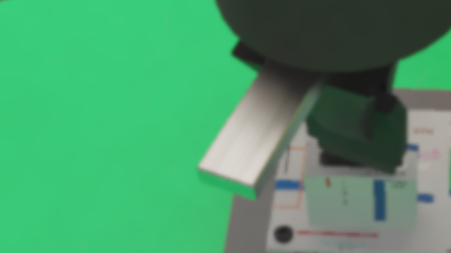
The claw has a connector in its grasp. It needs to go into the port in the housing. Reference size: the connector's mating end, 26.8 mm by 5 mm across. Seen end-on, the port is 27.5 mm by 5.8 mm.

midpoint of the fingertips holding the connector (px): (358, 118)
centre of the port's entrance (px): (361, 159)

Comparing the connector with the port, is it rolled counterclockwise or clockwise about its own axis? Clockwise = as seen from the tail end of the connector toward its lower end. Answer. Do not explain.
clockwise

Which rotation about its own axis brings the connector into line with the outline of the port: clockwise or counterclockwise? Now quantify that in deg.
counterclockwise, 20°
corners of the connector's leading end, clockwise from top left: (323, 136), (399, 163), (393, 176), (317, 148)
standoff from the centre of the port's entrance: 2.0 mm
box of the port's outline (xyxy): [318, 150, 404, 168]

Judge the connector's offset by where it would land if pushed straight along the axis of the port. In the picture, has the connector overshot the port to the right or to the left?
It has overshot to the left.

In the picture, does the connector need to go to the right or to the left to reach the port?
It needs to go to the right.
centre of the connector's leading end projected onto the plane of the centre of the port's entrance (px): (358, 160)
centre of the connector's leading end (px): (358, 156)
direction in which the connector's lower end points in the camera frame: [0.01, 0.44, 0.90]
